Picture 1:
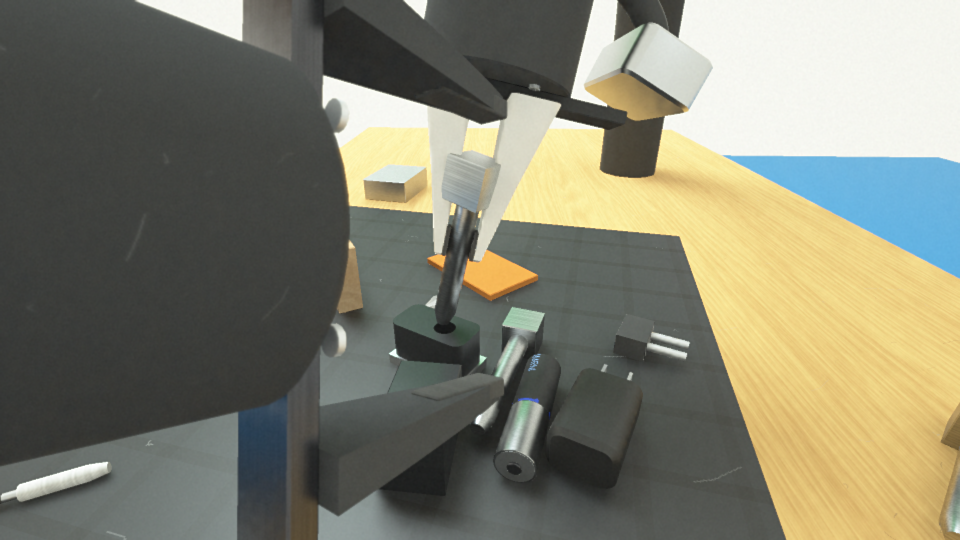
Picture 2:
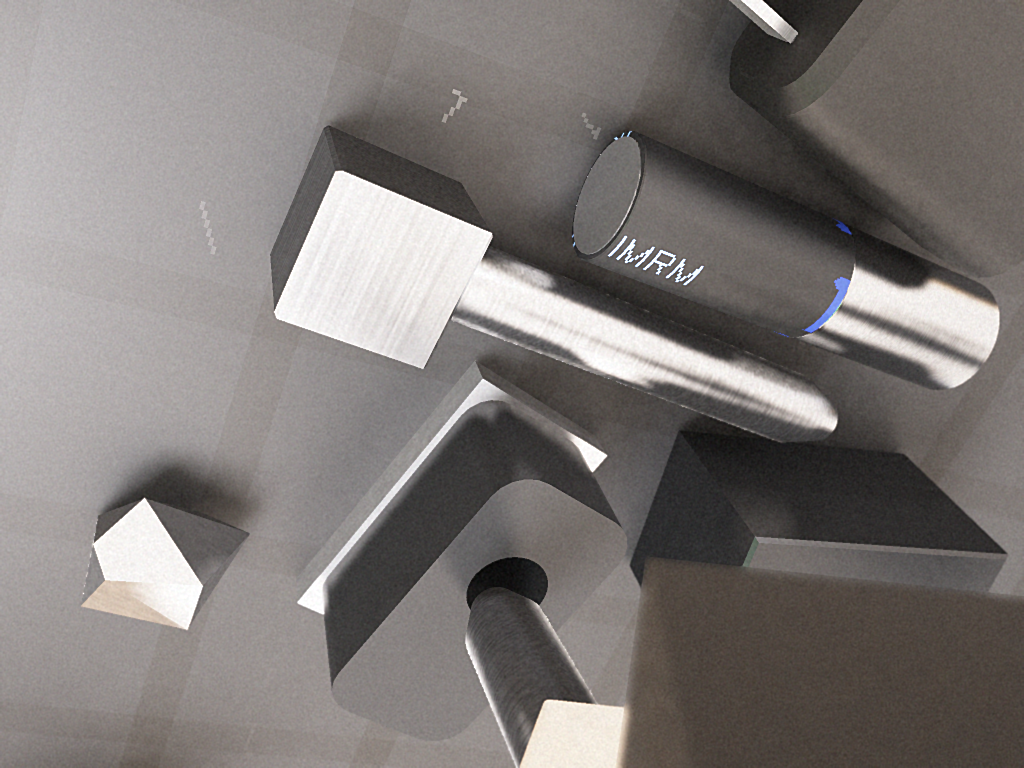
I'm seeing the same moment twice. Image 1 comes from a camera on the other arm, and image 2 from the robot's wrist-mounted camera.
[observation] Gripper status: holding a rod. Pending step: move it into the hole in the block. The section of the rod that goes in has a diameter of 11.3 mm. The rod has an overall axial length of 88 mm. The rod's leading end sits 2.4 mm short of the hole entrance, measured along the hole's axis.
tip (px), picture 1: [442, 321]
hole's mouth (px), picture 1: [444, 327]
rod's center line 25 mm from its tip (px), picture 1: [451, 280]
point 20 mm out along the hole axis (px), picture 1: [443, 294]
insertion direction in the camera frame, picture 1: [0.00, 0.89, 0.45]
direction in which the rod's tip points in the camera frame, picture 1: [-0.22, 0.87, 0.45]
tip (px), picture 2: [494, 609]
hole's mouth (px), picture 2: [507, 590]
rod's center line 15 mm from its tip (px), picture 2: [524, 667]
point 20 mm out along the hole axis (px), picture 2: [544, 696]
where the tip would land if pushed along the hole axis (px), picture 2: [490, 597]
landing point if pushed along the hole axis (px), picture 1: [442, 325]

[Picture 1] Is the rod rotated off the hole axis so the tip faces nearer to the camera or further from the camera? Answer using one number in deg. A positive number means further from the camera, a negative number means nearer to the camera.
2

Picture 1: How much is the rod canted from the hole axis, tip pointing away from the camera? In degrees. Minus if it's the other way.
2

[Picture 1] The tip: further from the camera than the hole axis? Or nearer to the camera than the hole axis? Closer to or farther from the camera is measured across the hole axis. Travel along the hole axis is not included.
further

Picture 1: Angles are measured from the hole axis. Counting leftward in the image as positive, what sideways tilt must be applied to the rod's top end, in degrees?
12°

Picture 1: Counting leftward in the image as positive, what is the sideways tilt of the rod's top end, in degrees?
-12°

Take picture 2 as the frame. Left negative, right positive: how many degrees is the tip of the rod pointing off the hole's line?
-5°
